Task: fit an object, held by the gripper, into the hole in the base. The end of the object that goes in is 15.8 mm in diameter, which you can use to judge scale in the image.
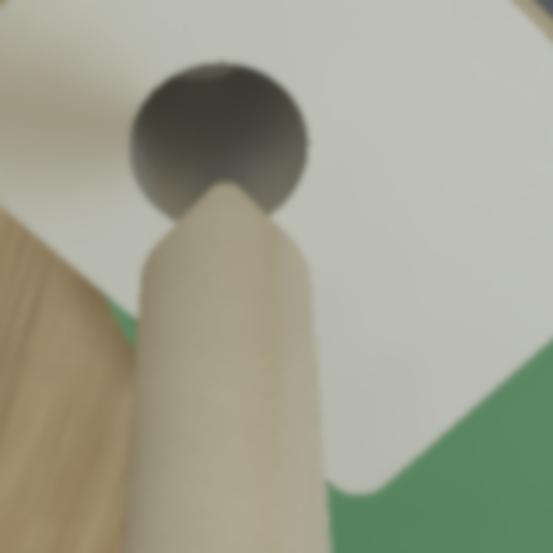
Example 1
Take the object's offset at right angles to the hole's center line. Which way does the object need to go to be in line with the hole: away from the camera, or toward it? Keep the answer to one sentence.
It needs to go toward the camera.
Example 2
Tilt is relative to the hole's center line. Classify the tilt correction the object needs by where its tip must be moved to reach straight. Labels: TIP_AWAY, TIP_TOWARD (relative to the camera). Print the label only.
TIP_AWAY
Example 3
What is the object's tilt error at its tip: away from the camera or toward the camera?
The tip is off by 11° toward the camera.
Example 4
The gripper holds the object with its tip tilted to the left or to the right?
The tip is tilted to the right.
